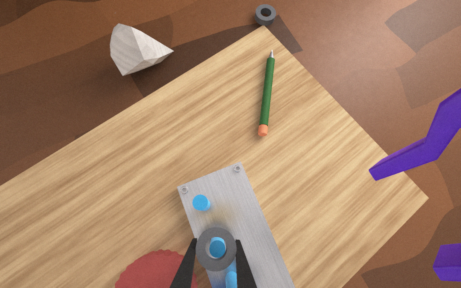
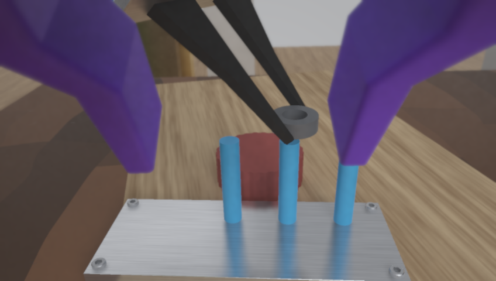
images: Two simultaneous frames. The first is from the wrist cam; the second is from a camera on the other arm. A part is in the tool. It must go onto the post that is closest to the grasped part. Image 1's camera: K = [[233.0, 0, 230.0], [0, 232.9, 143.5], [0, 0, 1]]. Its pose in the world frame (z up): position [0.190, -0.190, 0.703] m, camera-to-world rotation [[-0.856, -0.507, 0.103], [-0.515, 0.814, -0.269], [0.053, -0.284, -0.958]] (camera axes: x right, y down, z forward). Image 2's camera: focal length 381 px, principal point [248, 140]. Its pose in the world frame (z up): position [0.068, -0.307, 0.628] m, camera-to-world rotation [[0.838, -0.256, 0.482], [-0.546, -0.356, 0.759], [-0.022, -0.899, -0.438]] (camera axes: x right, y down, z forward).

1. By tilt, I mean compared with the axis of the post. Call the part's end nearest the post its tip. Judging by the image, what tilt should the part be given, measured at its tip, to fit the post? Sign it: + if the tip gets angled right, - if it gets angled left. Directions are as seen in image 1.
2°
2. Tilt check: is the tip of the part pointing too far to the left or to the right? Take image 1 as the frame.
left
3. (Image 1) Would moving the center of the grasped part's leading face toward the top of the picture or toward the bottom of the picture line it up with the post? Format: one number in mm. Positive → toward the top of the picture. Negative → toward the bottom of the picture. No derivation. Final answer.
-2
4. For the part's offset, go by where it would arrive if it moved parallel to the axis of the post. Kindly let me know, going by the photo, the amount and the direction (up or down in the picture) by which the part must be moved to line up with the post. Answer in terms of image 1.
Down, 2 mm
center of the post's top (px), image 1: [217, 248]
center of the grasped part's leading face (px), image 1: [215, 246]
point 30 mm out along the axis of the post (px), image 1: [217, 257]
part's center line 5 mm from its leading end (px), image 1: [216, 248]
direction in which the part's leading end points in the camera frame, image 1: [-0.09, 0.29, 0.95]
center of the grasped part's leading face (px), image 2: [294, 128]
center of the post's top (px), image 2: [289, 140]
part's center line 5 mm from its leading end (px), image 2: [294, 119]
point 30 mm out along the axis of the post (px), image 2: [291, 83]
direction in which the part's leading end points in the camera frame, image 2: [0.03, 0.88, 0.47]
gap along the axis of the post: 7 mm
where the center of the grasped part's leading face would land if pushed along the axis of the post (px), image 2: [293, 140]
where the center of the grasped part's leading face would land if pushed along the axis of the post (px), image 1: [215, 245]
